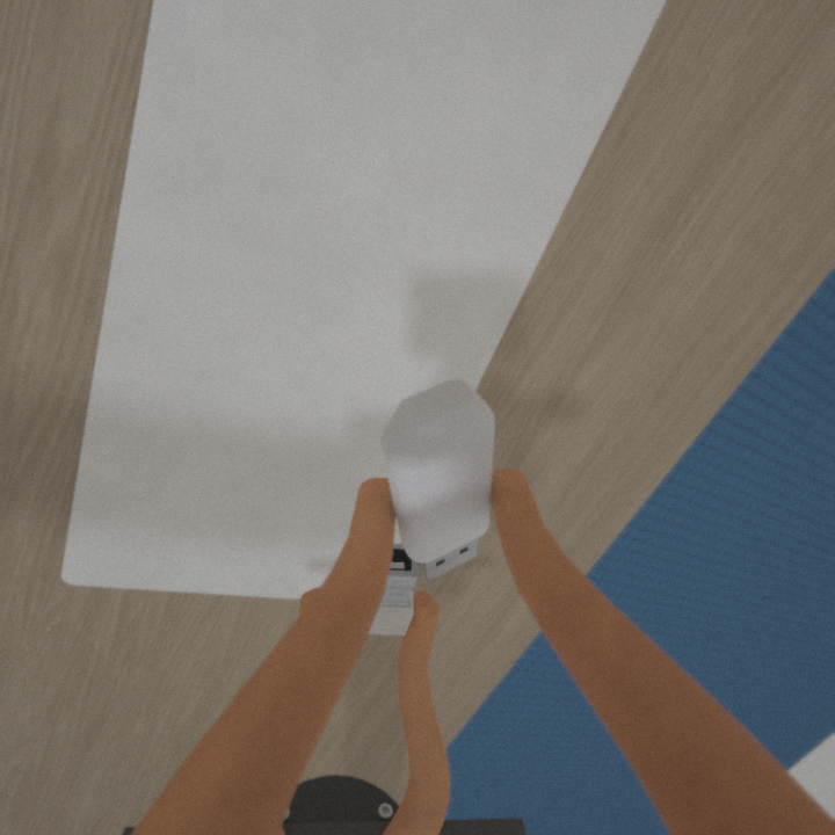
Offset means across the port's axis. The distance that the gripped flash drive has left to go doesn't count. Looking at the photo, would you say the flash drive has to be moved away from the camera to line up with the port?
No
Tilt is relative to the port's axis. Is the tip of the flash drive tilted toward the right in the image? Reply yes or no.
yes
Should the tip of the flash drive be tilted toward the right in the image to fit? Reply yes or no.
no
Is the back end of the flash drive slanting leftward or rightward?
It slants leftward.
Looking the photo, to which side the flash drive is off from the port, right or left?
Right
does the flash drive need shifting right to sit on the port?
no
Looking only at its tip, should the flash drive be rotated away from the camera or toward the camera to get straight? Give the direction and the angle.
Toward the camera, 8.0°
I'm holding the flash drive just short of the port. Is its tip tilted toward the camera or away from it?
Away from the camera.
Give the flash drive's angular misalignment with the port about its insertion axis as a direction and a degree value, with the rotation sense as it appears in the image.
anticlockwise 24.8 deg
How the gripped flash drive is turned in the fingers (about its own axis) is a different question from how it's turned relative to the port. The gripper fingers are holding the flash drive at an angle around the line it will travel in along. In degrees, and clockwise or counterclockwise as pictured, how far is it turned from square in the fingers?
24.8 degrees, counterclockwise
